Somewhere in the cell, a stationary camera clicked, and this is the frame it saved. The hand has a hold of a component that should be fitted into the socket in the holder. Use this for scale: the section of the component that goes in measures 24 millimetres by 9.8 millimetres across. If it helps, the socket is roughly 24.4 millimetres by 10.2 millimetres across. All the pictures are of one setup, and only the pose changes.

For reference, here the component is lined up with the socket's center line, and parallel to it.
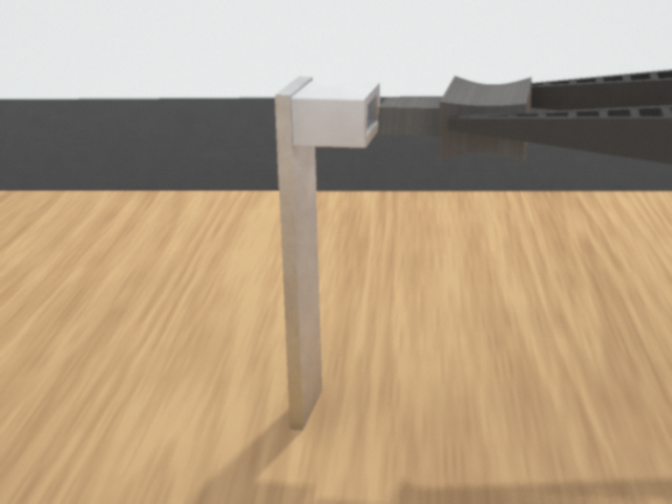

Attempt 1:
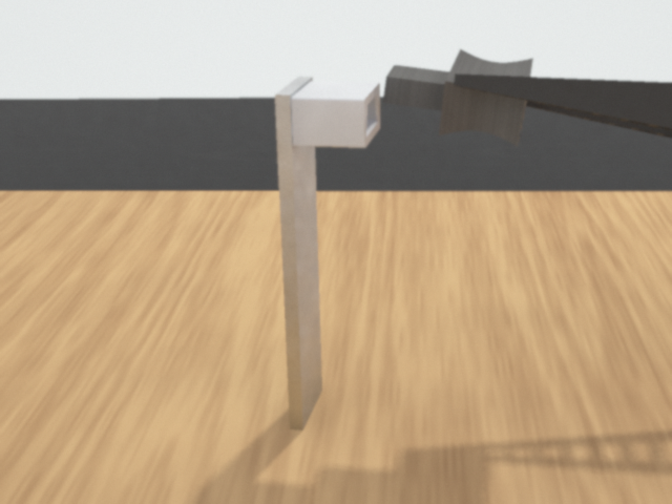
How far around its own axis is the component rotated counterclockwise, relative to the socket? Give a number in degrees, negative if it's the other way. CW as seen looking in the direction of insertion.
5
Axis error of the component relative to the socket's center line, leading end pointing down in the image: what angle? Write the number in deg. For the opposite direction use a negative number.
-6
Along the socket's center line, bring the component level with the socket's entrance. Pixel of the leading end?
(383, 82)
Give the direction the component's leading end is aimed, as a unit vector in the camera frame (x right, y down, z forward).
[-0.97, -0.16, 0.17]

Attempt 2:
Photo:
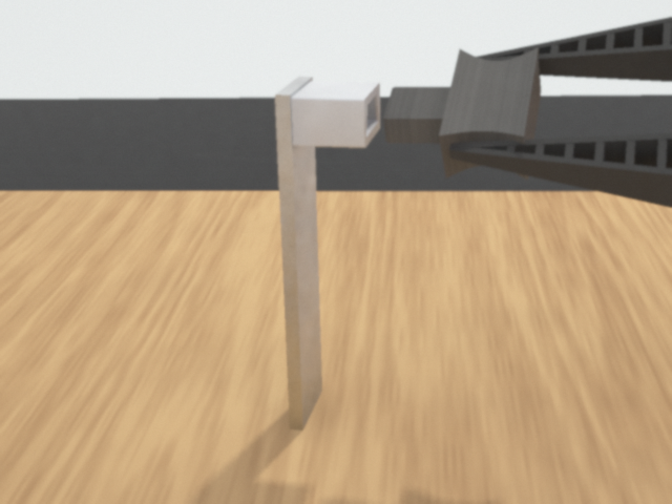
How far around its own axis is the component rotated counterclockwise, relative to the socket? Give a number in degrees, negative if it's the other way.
29
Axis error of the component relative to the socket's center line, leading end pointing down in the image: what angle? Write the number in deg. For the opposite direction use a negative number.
1
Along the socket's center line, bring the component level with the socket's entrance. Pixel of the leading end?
(374, 111)
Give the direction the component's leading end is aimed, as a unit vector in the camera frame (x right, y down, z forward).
[-0.96, -0.04, 0.29]
